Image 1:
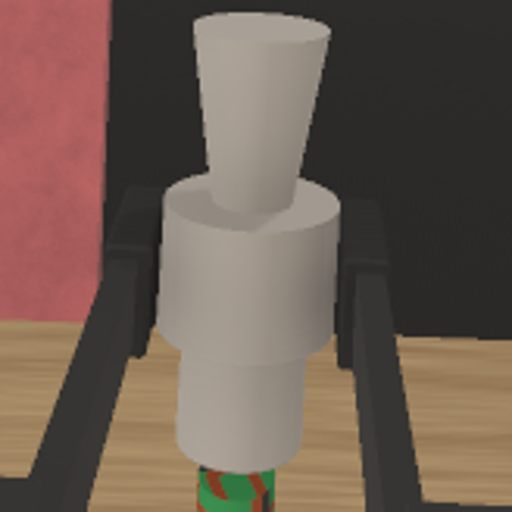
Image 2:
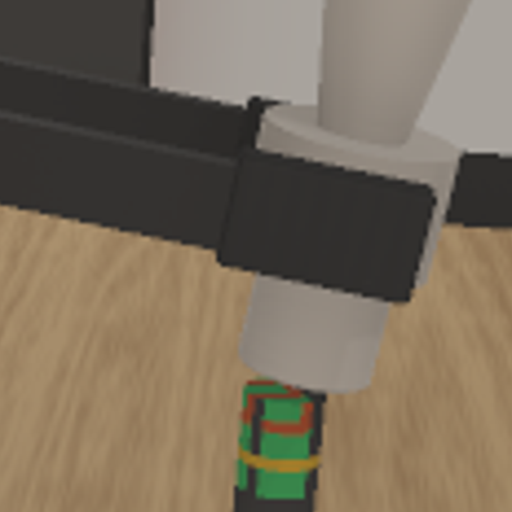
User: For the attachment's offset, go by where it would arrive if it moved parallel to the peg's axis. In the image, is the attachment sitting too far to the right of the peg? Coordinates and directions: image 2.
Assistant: Yes
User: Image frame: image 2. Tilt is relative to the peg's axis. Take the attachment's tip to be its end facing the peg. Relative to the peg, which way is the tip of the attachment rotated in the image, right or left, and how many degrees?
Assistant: Left, 8 degrees
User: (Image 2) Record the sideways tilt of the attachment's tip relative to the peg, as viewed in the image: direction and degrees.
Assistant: Left, 8°
